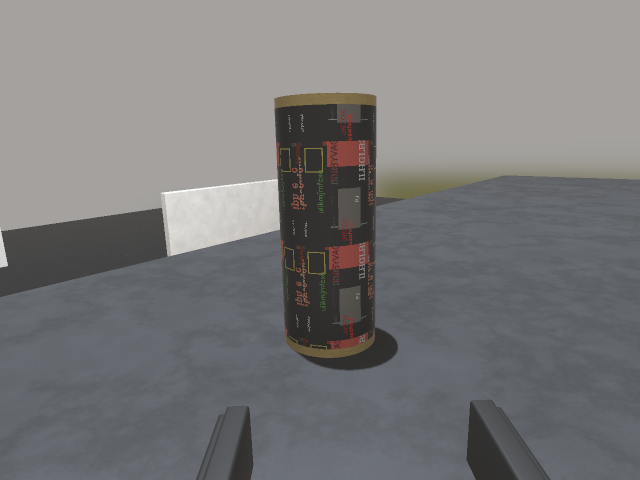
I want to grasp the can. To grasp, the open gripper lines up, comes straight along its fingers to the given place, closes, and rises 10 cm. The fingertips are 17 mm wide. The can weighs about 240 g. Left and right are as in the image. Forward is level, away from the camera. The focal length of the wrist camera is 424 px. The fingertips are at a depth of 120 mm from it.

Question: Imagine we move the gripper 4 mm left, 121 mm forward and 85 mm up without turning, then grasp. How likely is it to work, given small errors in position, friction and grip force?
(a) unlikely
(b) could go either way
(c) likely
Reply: b

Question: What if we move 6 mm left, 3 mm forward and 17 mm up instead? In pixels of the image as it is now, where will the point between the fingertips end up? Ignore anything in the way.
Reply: (337, 372)

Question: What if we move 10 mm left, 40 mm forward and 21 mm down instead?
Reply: (324, 410)

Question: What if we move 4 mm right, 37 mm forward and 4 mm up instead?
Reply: (361, 356)

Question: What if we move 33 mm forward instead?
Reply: (351, 372)

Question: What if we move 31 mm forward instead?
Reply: (351, 373)
